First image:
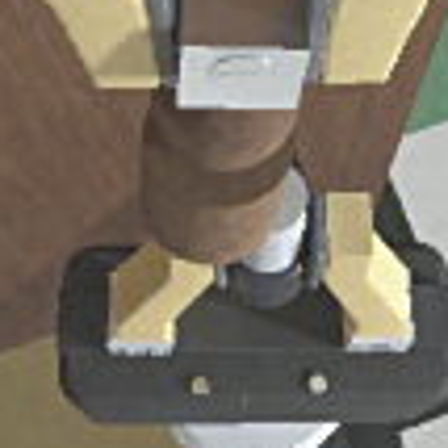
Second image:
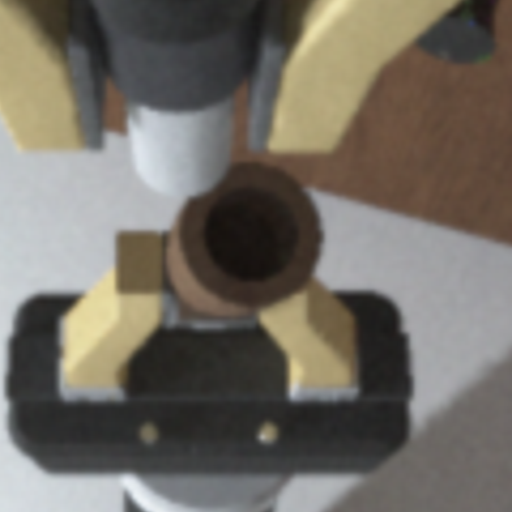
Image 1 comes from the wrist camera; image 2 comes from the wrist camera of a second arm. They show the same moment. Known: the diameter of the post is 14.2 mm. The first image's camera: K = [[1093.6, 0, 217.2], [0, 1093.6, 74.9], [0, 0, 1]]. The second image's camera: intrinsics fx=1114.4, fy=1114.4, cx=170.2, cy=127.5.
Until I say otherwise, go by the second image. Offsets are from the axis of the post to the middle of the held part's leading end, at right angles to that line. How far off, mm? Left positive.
-11.0 mm

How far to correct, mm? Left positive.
11.0 mm

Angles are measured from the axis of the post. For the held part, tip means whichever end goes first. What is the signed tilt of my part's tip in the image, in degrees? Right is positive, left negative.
6°

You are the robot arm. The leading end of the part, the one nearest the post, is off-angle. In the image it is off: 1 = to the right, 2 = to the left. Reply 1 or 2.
1

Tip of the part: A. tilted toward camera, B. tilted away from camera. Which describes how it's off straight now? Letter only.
A

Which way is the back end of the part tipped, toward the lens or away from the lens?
Away from the lens

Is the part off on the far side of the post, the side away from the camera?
No

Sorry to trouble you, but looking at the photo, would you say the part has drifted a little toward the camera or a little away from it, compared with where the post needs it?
toward
